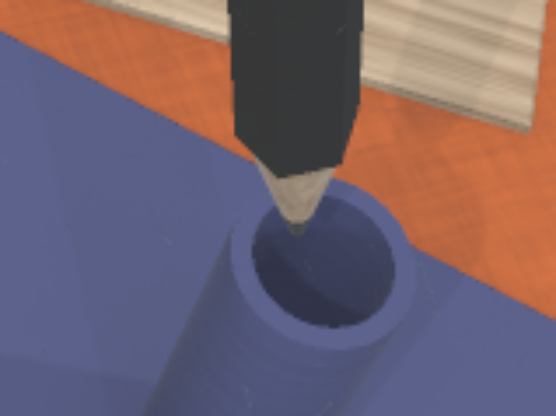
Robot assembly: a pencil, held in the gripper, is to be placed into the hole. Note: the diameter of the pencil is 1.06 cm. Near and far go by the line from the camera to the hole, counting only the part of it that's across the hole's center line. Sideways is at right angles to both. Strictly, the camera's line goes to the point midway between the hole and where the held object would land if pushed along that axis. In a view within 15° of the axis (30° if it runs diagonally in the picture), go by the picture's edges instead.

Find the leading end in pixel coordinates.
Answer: (297, 231)
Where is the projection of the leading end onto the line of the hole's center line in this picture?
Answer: (347, 216)
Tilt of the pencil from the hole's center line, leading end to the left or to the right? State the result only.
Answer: right
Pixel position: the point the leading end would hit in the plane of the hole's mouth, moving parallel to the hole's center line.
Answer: (274, 274)
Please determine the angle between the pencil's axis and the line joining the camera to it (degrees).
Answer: 22.0
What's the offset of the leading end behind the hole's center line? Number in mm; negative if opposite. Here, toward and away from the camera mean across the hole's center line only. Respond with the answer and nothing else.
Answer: -4.1
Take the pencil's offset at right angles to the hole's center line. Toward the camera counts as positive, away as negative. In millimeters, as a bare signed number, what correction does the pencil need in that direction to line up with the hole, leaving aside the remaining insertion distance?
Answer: -4.1
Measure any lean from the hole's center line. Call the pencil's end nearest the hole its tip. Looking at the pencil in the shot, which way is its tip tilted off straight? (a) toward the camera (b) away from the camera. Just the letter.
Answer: b
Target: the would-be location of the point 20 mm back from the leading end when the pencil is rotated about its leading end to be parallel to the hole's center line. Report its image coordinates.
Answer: (358, 113)
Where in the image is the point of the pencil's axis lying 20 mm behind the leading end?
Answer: (297, 139)
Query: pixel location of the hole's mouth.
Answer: (323, 259)
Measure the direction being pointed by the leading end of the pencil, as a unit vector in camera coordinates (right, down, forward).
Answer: [-0.01, 0.57, 0.82]
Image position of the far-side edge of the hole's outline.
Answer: (352, 205)
